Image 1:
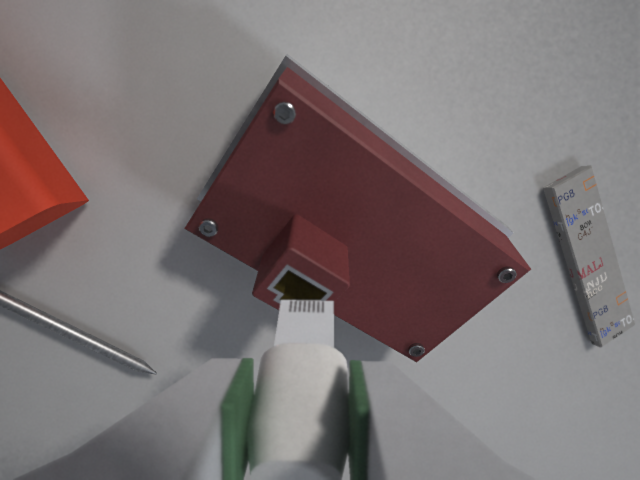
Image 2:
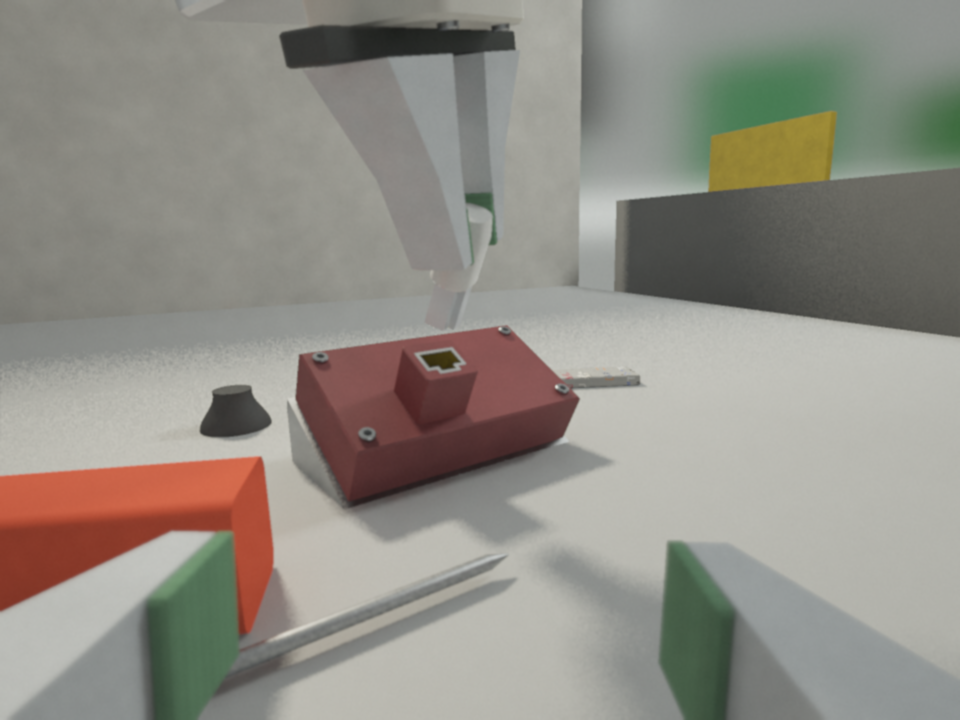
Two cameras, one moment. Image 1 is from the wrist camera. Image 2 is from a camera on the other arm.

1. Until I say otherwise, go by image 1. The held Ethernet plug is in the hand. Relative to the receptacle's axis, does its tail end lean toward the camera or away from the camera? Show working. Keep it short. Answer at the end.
If it were straight, the held Ethernet plug would be seen about 41° from end-on
It's seen about 43° from end-on
Its tail end leans 43 - 41 = 2° away from the camera, so its tip points toward the camera
=> away

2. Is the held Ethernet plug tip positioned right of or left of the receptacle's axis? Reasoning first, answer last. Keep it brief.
Tip at [307, 310], receptacle at [300, 290]
Gap along the axis ≈ 12.0 mm
Pushed straight in, it lands at [310, 279]
Its miss has a component of 8.6 px right
Scale that way ≈ 3.94 px/mm
Offset = 8.6 / 3.94 = 2.2 mm
=> right

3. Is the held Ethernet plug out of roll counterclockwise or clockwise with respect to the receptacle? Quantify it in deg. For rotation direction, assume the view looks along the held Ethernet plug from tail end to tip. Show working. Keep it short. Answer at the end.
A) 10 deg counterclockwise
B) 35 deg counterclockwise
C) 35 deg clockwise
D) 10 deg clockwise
Across its tip, its midline runs from [281, 310] to [333, 311]
Matched to the receptacle, that would run from [285, 299] to [328, 322]
So it's rolled about 35° counterclockwise
=> B

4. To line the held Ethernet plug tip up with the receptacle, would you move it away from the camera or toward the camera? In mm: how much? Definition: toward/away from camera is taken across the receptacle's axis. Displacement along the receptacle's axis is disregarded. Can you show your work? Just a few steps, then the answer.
Image 1: tip at [307, 310], receptacle at [300, 290]
Image 2: tip at [441, 320], receptacle at [440, 358]
Let g be the gap along the axis, d the offset away from image 1's camera, and s the offset to the right in image 1
s ≈ 2.2 mm
In image 1 it looks 4.4 mm out along the axis: 0.62 g + 0.79 d - 0.01 s = 4.4
In image 2 it looks 11.8 mm out along the axis: 0.82 g - 0.21 d + 0.53 s = 11.8
Solving: g = 12.0 mm, d = -3.8 mm
=> away, 3.8 mm

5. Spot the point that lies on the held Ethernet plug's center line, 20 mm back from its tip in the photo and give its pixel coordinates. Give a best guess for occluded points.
[302, 385]

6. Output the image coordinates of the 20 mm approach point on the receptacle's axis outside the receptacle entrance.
[293, 348]

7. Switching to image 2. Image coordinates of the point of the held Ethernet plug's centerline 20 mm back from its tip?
[457, 264]

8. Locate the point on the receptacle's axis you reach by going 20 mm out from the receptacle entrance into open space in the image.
[454, 305]

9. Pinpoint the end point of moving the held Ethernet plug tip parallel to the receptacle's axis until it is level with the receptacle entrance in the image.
[434, 350]

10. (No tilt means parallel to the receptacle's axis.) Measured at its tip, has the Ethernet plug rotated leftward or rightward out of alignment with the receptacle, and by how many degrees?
Leftward, 2°

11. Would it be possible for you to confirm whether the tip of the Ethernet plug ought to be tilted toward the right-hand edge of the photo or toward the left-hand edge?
It ought to be tilted toward the right-hand edge.

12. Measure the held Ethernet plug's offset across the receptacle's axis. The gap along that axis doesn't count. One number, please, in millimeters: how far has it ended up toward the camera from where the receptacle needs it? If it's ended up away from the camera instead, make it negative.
-3.5 mm

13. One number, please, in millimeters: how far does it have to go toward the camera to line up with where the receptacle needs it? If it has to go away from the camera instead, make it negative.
+3.5 mm

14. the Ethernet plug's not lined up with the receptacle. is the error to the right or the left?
to the left

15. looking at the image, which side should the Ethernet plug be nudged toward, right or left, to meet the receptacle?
right
